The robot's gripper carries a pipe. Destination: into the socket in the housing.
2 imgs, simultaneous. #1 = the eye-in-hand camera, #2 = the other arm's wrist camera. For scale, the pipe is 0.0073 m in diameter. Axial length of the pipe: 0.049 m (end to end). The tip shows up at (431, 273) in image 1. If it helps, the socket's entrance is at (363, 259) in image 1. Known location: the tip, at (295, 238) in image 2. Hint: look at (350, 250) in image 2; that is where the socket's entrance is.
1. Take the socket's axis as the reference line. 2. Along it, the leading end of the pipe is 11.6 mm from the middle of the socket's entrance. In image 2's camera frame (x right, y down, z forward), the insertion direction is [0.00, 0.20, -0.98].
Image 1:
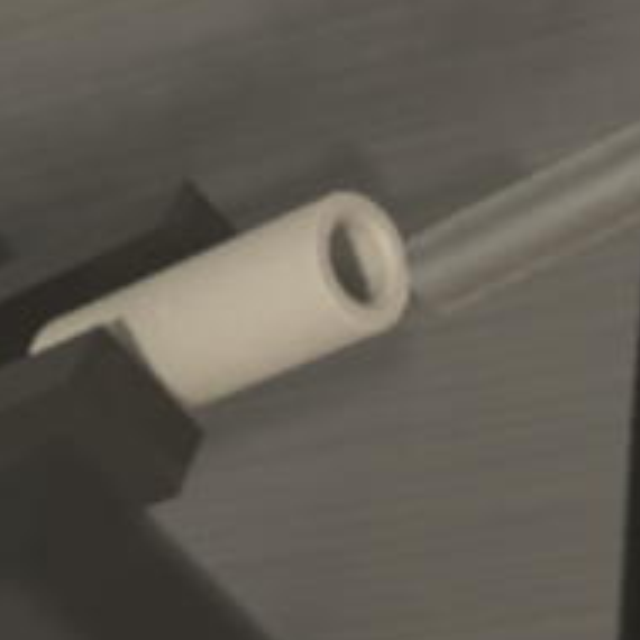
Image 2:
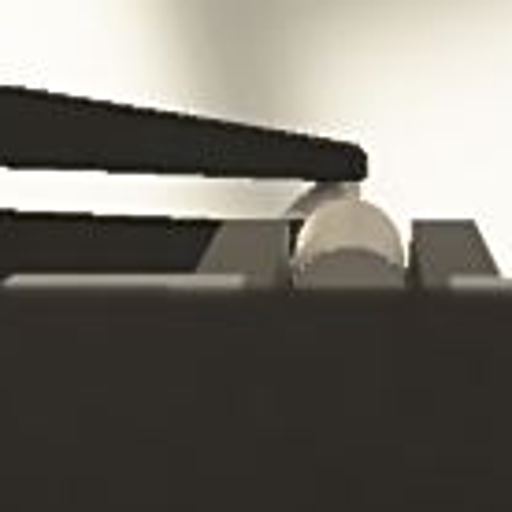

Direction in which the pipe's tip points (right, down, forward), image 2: [-0.11, 0.21, -0.97]
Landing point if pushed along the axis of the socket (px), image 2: (292, 252)
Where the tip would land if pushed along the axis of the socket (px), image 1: (335, 313)
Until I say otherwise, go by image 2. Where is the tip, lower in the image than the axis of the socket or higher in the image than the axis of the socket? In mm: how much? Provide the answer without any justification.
0.2 mm lower
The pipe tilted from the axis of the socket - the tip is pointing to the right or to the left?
Left
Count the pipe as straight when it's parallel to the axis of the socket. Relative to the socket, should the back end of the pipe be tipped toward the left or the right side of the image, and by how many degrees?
Toward the left side, 6 degrees
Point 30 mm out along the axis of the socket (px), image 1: (614, 150)
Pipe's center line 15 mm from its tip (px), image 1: (567, 206)
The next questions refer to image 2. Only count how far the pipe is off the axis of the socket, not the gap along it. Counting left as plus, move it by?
-7.3 mm
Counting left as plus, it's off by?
7.3 mm
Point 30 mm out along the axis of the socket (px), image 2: (350, 218)
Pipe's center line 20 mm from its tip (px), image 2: (315, 217)
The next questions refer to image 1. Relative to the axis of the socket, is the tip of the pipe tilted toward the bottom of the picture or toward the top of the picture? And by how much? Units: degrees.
3° down
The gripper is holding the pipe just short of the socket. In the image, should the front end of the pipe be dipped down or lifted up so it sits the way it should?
up
